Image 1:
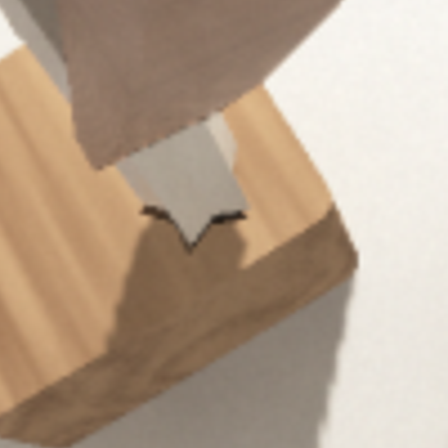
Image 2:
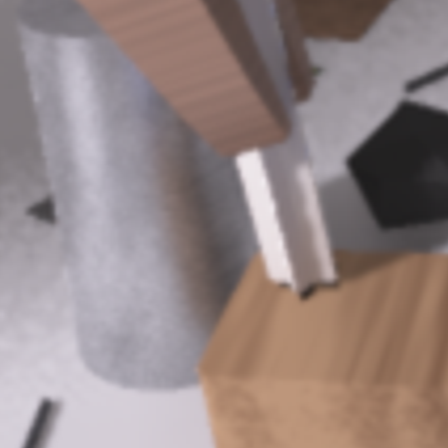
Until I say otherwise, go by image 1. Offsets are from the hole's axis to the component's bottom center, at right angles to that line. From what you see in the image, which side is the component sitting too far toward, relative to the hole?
The right

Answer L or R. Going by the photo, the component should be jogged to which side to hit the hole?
L

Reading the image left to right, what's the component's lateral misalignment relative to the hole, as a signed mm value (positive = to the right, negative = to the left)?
+1.1 mm

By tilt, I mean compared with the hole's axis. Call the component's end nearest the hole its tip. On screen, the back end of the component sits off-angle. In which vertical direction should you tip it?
Down

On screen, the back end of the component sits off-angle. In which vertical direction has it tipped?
Up

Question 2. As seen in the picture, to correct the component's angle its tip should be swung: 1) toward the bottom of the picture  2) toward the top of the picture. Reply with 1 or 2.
2
